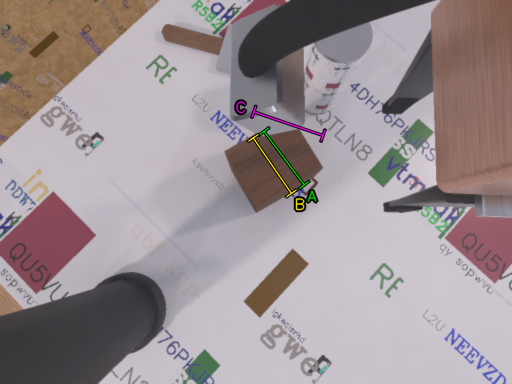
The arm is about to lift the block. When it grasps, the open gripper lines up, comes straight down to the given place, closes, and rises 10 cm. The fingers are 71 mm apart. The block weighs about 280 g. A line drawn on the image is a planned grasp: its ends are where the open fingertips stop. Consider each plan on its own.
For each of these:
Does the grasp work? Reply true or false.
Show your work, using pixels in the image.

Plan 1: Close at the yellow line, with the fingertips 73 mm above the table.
Open fingertips: (253, 137) and (291, 193)
Way in: clear.
The fingers overlap it by 25 mm from their tips.
Width at the pads: 63 mm
Once gripped, the pads press on it head-on.
Weight: about 280 g
Center of mass: (271, 169), 1 mm horizontally from the middle of where it's gripped
The pads can hold that.
Answer: true

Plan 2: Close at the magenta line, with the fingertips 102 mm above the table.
Open fingertips: (253, 111) and (322, 135)
Way in: clear.
Between the pads: nothing. They close 5 mm short of it.
Answer: false
